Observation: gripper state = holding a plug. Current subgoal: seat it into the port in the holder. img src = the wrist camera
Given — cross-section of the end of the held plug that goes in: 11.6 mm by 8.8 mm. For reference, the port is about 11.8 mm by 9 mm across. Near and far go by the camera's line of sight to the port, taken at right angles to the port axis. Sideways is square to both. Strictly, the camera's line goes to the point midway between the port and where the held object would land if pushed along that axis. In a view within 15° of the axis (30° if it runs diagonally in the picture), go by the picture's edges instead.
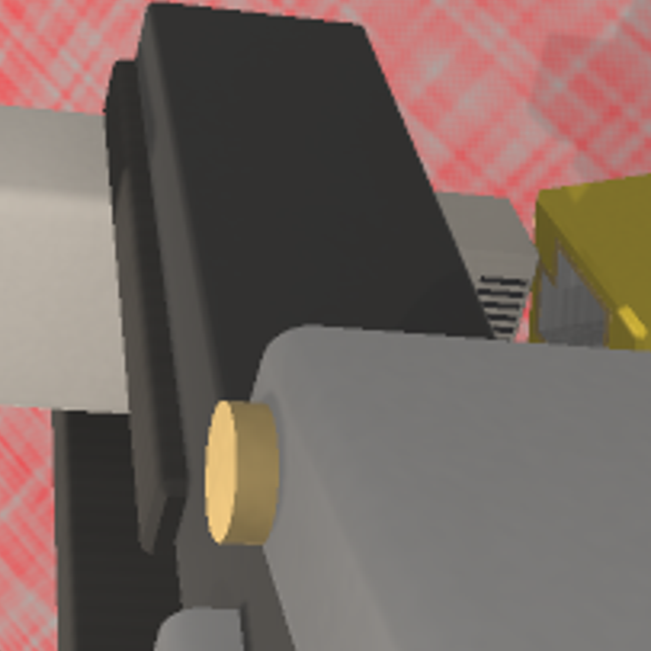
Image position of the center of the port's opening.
(576, 352)

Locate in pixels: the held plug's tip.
(506, 293)

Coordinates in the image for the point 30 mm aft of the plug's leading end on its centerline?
(100, 259)

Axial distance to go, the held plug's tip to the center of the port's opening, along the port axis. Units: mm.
2 mm

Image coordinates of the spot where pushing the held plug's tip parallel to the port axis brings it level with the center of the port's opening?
(534, 289)

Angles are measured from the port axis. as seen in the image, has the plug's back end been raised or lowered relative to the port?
it's been raised.

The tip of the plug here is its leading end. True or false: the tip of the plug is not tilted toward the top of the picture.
True

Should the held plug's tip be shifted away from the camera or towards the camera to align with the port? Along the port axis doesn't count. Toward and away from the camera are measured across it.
Towards

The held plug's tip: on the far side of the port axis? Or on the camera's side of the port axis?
Far side

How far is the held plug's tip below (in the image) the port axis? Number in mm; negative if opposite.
-5

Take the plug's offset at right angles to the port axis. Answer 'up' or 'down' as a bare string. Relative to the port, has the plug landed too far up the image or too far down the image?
up
